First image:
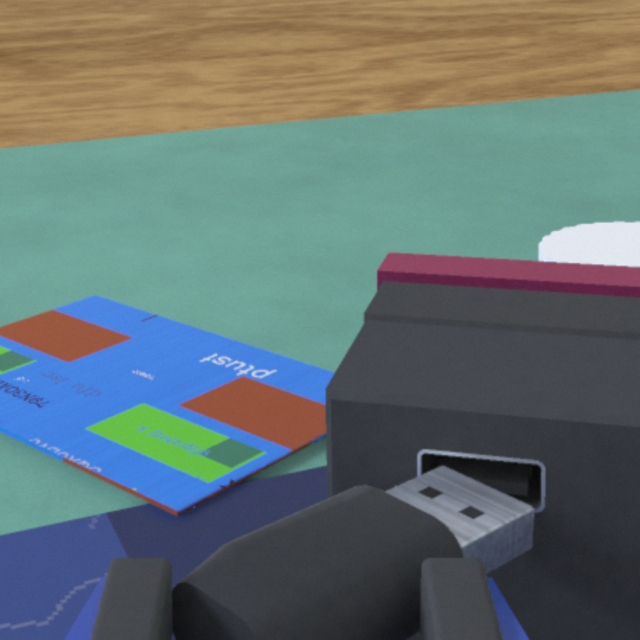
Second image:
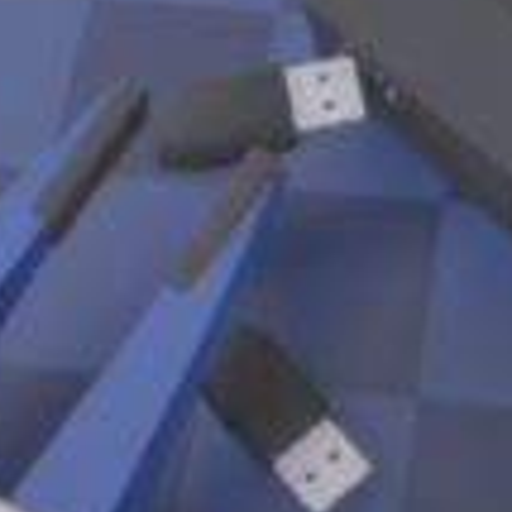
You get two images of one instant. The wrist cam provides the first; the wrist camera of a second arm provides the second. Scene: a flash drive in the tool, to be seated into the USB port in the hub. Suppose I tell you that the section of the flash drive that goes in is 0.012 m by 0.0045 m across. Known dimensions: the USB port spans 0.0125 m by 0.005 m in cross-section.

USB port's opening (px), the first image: (480, 480)
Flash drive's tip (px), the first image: (486, 505)
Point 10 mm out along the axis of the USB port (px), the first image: (468, 529)
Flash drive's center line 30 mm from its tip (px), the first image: (262, 617)
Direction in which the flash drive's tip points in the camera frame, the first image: [0.74, -0.10, 0.66]
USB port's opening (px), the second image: (368, 72)
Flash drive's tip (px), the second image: (359, 90)
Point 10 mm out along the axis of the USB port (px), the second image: (326, 110)
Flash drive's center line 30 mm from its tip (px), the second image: (186, 128)
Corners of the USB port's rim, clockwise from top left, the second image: (341, 44), (392, 87), (395, 100), (345, 57)
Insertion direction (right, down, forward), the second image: [0.67, -0.66, 0.35]
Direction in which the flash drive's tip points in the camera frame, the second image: [0.96, -0.21, 0.15]
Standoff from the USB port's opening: 3.3 mm
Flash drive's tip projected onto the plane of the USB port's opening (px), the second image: (373, 78)
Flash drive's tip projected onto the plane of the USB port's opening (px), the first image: (490, 489)
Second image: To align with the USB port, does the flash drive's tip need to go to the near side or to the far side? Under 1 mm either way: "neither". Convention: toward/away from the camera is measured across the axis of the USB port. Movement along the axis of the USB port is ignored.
neither
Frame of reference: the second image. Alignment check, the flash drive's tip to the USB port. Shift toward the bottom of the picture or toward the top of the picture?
Up
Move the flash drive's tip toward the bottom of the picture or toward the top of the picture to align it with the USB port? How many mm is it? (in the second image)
Up, 1.3 mm
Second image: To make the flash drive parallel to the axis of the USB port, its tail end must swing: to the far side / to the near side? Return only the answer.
Near side
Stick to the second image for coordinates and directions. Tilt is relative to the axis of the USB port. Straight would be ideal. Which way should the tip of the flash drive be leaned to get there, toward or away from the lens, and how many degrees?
Away from the lens, 13.3°
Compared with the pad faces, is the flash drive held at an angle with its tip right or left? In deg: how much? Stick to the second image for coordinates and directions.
Right, 47.8°
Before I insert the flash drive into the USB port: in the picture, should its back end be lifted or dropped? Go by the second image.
Dropped
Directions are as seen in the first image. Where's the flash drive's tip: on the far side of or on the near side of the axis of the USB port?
Far side
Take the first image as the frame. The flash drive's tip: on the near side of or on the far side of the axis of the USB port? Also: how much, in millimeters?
Far side, 0.7 mm
